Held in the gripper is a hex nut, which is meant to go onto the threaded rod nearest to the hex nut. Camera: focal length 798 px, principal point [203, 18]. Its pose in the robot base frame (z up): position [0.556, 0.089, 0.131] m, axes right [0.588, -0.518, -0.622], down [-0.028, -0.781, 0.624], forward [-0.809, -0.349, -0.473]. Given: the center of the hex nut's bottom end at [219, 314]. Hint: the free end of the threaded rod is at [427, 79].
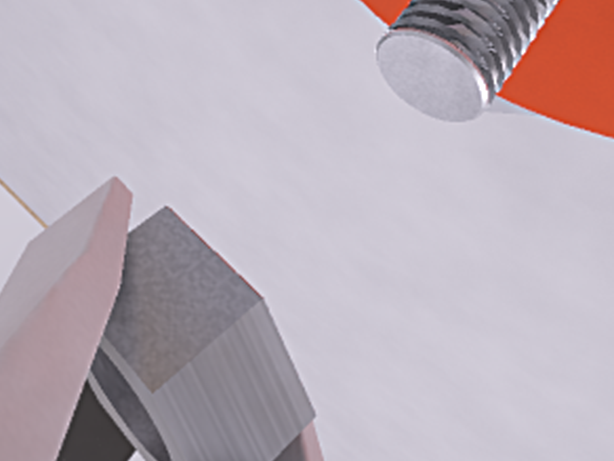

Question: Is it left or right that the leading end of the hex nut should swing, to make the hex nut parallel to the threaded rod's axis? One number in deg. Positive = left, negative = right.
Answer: 11.5
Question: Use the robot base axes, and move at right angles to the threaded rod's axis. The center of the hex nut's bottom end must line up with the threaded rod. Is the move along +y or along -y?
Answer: +y
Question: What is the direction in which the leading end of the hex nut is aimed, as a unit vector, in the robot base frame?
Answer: [0.08, -0.20, -0.98]
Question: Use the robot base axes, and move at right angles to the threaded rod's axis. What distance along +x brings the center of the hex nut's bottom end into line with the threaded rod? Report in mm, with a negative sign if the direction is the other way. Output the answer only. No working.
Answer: 8
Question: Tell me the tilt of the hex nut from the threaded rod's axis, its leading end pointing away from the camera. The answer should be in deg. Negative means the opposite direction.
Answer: 3.9
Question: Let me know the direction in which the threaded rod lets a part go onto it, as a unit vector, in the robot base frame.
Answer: [0.00, 0.00, -1.00]
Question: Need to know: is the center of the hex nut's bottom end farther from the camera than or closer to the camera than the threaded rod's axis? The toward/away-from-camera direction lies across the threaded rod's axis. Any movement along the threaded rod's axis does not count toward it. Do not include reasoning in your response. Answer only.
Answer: farther
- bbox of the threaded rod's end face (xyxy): [377, 35, 482, 121]
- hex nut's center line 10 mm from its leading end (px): [163, 362]
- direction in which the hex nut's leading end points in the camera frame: [0.75, -0.46, 0.47]
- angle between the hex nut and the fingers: 58.1 deg
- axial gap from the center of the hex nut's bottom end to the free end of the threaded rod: 47 mm
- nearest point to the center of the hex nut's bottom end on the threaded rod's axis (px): [249, 320]
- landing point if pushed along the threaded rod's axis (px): [392, 87]
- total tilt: 12.2 deg
